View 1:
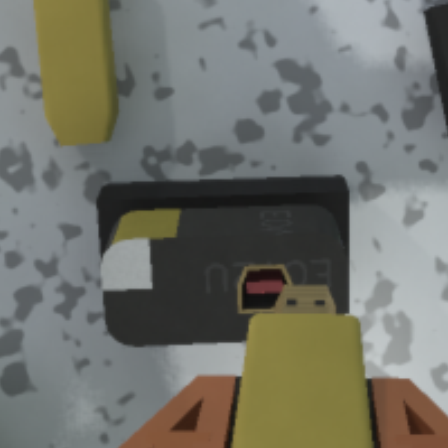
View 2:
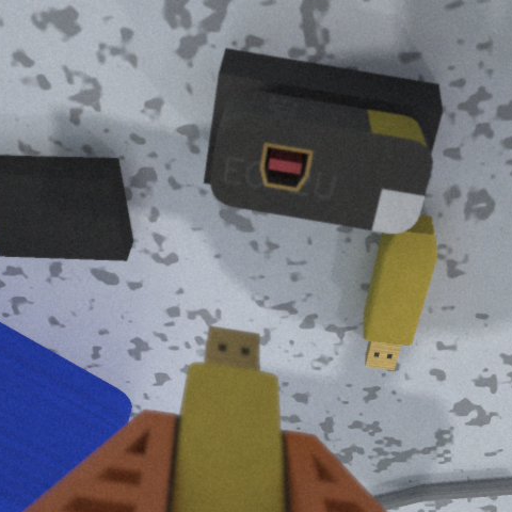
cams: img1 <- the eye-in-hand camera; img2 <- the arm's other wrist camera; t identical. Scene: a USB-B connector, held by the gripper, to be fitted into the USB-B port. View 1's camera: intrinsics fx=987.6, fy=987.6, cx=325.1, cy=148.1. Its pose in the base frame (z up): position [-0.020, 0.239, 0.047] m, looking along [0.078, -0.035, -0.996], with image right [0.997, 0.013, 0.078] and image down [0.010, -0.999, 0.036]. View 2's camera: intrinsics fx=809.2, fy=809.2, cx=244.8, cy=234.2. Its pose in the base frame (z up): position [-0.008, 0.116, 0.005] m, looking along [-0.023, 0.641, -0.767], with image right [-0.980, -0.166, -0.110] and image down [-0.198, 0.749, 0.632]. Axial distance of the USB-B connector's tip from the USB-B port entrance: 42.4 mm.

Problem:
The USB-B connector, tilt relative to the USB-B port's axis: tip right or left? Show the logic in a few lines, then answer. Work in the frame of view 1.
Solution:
Tip at (305, 310)
30 mm back along its center line: (302, 434)
If it were straight, that would be at (323, 434)
The difference has a component of 20.3 px left
At about 9.7 px/mm, that's 20.3 / 9.7 = 2.1 mm
Its back end leans asin(2.1 / 30) = 4° that way, so its tip points right
Answer: right
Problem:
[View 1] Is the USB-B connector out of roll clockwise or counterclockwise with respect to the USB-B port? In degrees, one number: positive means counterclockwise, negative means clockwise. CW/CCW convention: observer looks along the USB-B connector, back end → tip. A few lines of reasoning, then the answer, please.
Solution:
Across its tip, its midline runs from (274, 309) to (335, 310)
Matched to the USB-B port, that would run from (274, 310) to (335, 309)
So it's rolled about 2° clockwise
Answer: -2
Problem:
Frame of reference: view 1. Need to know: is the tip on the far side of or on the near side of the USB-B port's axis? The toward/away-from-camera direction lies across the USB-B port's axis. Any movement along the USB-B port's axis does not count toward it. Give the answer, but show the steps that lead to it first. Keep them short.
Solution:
View 1: tip at (305, 310), USB-B port at (265, 288)
View 2: tip at (230, 347), USB-B port at (285, 167)
Let g be the gap along the axis, d the offset away from view 1's camera, and s the offset to the right in view 1
s ≈ 5.8 mm
In view 1 it looks 3.1 mm out along the axis: 0.4 g + 0.91 d - 0.04 s = 3.1
In view 2 it looks 29.3 mm out along the axis: 0.36 g - 0.93 d - 0.02 s = 29.3
Solving: g = 42.7 mm, d = -15.1 mm
Answer: near side
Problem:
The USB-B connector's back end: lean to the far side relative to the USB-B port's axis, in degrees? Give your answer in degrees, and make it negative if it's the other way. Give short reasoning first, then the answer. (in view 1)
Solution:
If it were straight, the USB-B connector would be seen about 25° from end-on
It's seen about 25° from end-on
Its back end leans 25 - 25 = 0°
Answer: 0
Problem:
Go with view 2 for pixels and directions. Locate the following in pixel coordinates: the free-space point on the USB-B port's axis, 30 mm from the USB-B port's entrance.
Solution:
(279, 233)
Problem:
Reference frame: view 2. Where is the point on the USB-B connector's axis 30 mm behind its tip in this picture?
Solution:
(224, 483)
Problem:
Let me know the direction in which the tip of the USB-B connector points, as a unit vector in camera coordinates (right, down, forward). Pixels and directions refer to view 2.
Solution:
[0.01, -0.45, 0.89]
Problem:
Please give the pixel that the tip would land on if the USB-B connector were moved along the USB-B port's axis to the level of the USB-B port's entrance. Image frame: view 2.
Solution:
(249, 232)
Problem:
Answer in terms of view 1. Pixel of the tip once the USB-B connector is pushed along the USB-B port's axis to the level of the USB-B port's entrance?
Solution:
(290, 205)
